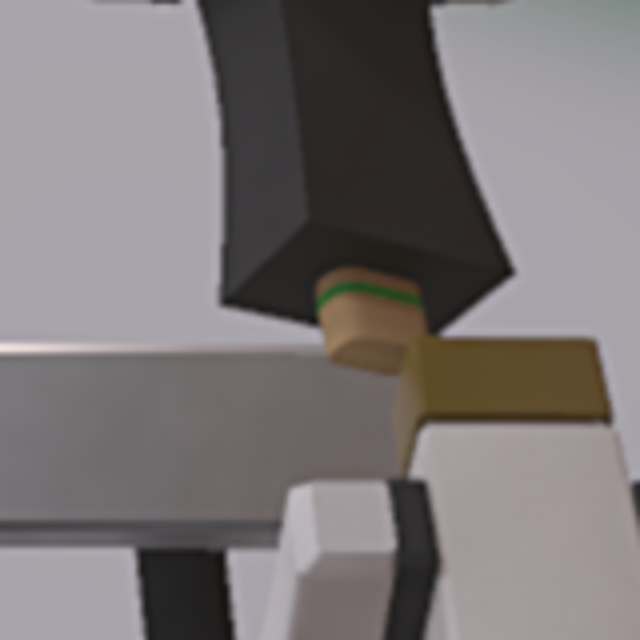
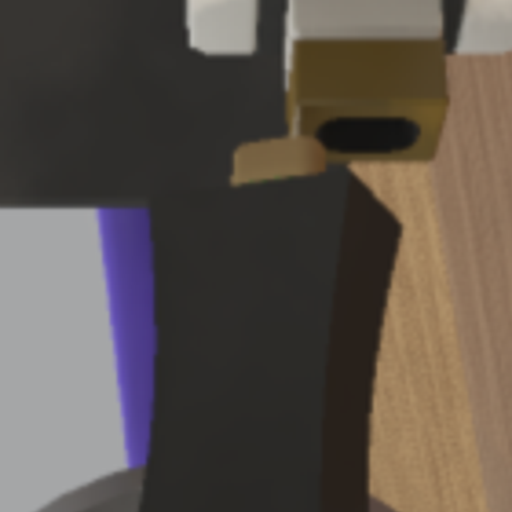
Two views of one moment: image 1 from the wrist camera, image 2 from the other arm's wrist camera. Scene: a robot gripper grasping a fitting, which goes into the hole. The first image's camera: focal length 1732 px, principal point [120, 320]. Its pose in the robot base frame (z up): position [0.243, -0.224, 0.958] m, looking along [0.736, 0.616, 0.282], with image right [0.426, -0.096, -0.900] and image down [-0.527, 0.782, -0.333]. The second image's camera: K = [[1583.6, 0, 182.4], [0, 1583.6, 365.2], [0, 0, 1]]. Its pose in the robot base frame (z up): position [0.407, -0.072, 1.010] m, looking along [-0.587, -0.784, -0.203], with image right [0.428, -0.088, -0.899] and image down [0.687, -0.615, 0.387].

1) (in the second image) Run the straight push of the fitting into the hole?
No. Swing the fitting's back end 5.5 deg right and 7.5 deg towards the camera, pivoting on its tip. Roll it 27.6 deg clockwise, as seen from its back end. Move the fitting 7 mm right and 1 mm away from the camera. Then push it straight in.
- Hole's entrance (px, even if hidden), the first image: [491, 374]
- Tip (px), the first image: [379, 357]
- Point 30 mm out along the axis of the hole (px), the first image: [435, 50]
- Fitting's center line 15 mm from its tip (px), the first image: [344, 165]
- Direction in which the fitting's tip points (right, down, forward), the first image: [0.08, 0.85, -0.52]
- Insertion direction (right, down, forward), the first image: [0.00, 0.77, -0.64]
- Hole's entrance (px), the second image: [367, 135]
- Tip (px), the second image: [280, 150]
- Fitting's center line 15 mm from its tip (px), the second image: [267, 336]
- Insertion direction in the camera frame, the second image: [0.00, -0.90, 0.44]
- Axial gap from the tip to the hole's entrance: 2 mm
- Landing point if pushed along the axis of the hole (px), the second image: [279, 131]
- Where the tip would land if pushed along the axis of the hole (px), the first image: [382, 378]
